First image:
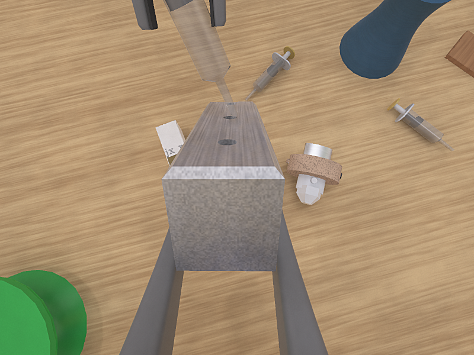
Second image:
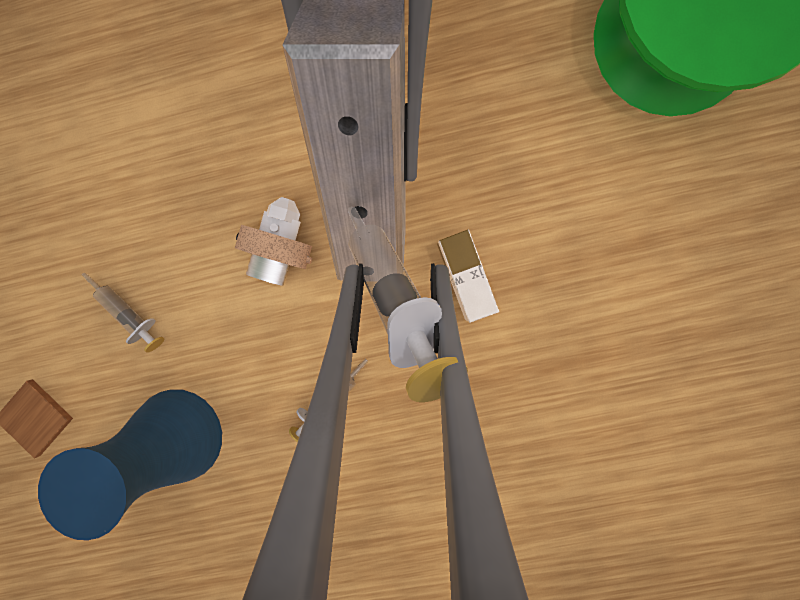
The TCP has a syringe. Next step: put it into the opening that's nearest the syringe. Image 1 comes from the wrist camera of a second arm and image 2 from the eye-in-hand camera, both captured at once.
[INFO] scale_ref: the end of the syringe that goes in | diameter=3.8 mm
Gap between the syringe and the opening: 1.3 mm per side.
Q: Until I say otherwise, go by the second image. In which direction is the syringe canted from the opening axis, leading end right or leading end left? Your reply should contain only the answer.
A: Left

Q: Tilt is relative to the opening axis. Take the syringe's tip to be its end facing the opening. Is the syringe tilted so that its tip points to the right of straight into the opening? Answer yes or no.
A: no

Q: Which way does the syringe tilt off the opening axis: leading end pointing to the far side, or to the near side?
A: Far side

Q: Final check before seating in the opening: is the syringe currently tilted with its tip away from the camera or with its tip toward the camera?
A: It is tilted with its tip 14.5° away from the camera.

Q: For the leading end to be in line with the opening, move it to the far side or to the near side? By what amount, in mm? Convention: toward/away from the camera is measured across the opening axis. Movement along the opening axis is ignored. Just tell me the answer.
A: Far side, 1.8 mm

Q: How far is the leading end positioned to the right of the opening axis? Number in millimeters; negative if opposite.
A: -2.9
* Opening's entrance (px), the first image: [230, 117]
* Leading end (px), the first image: [235, 115]
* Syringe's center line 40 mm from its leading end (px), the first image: [192, 18]
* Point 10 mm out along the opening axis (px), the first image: [229, 95]
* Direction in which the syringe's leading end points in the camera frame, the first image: [0.40, 0.74, 0.54]
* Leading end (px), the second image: [352, 210]
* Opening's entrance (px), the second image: [359, 212]
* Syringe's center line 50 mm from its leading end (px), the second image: [396, 300]
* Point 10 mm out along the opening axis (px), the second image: [356, 231]
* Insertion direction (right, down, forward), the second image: [0.05, -0.82, 0.57]
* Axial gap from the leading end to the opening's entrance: 1.4 mm
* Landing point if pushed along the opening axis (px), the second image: [352, 207]
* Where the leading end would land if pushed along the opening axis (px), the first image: [235, 118]
